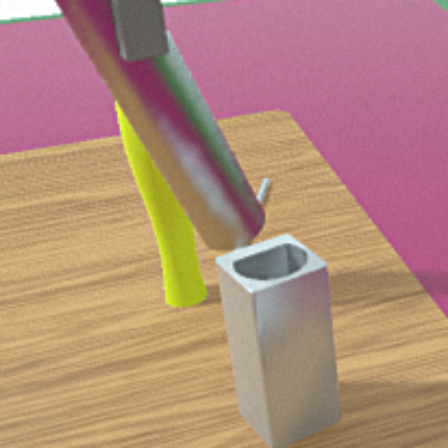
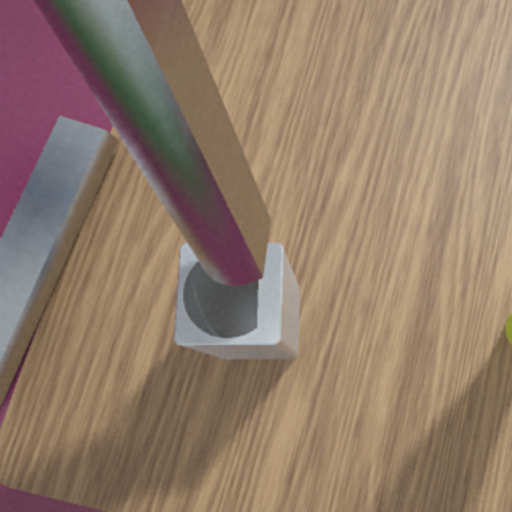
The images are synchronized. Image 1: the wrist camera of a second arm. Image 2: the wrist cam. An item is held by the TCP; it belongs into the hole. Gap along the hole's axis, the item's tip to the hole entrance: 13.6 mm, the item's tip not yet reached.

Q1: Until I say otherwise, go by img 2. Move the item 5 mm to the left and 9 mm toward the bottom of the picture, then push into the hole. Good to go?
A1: No. Tilt the item's tail end 9° to the right and 21° toward the bottom of the picture, pivoting on its tip. Then make that move, and slide it straight in.
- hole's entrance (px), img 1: (270,260)
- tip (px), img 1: (233,225)
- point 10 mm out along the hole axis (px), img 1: (267,233)
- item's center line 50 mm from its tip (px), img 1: (165,107)
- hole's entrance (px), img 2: (229,292)
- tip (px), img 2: (243,248)
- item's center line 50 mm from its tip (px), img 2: (162,89)
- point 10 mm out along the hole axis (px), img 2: (222,285)
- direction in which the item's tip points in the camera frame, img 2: [0.10, 0.55, 0.83]
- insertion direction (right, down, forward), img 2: [-0.05, 0.23, 0.97]
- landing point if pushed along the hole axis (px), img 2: (251,260)
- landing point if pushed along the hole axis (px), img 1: (238,262)
